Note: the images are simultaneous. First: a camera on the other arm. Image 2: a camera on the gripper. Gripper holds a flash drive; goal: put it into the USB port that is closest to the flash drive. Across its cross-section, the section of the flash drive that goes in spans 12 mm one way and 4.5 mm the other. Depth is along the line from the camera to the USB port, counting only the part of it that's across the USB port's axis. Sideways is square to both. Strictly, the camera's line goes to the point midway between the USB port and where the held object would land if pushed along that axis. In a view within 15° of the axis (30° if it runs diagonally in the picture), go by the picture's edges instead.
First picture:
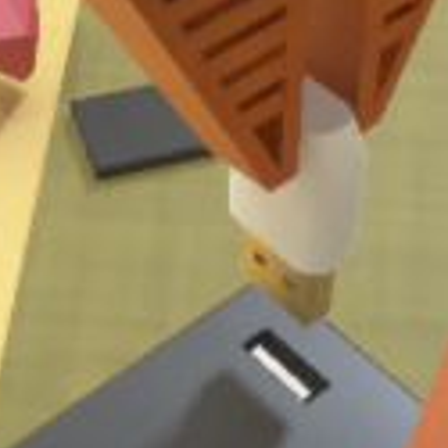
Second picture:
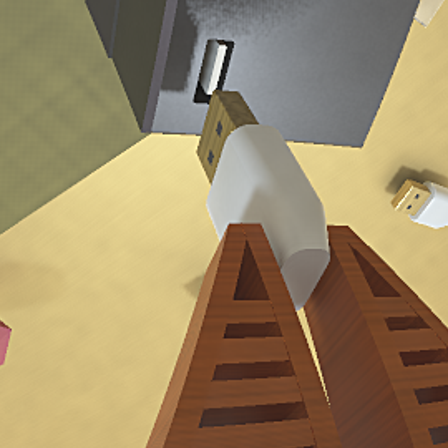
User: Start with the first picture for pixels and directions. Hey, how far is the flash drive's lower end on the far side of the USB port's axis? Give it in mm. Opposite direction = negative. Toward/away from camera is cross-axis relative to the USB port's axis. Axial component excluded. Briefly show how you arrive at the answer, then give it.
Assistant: The first picture: tip at (284, 291), USB port at (286, 364)
The second picture: tip at (217, 122), USB port at (213, 72)
Let g be the gap along the axis, d the offset away from the first picture's camera, and s the offset to the right in the first picture
s ≈ -1.1 mm
In the first picture it looks 9.0 mm out along the axis: 0.6 g + 0.8 d = 9.0
In the second picture it looks -3.7 mm across the axis (right is positive): -1.0 d = -3.7
Solving: g = 10.1 mm, d = 3.7 mm
Answer: 3.7
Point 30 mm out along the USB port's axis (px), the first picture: (302, 207)
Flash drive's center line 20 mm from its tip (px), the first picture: (294, 182)
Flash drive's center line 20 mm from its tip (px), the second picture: (261, 208)
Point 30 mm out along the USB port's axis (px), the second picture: (281, 189)
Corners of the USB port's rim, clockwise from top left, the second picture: (207, 38), (235, 41), (218, 104), (192, 103)
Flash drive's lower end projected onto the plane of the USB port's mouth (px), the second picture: (198, 88)
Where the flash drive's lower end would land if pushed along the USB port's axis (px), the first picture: (279, 341)

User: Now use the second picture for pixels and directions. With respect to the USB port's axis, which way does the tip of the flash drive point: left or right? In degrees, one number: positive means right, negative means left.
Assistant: 0
